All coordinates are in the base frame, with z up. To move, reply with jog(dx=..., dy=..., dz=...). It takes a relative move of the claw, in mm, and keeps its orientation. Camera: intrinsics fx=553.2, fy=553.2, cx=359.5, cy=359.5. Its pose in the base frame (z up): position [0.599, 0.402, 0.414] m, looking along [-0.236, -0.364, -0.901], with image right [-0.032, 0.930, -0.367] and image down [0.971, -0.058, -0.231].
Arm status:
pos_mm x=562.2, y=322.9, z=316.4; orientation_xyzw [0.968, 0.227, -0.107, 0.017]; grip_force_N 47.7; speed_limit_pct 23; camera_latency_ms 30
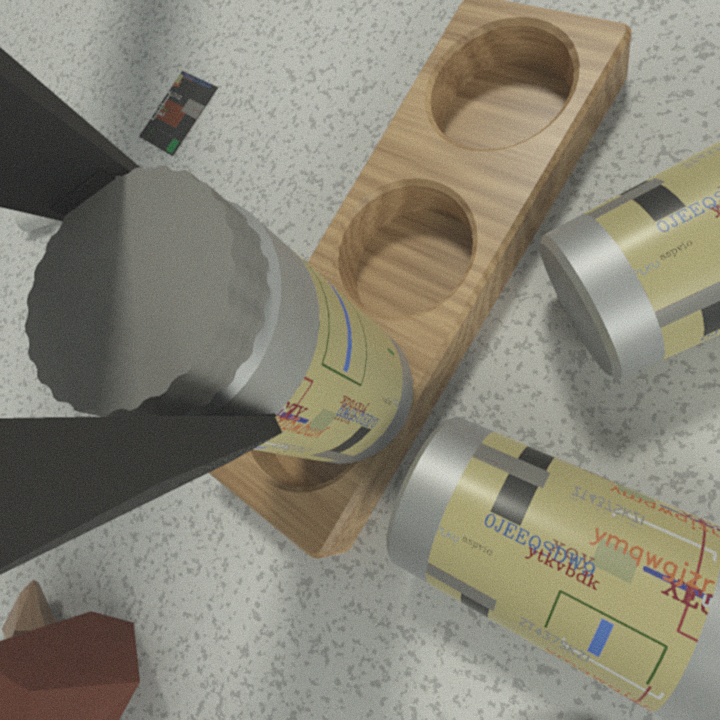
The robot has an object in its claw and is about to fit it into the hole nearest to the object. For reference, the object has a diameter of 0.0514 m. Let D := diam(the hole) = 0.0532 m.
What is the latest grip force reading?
47.7 N
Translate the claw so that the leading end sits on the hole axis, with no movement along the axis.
jog(dx=7.4, dy=-17.6, dz=0.0)
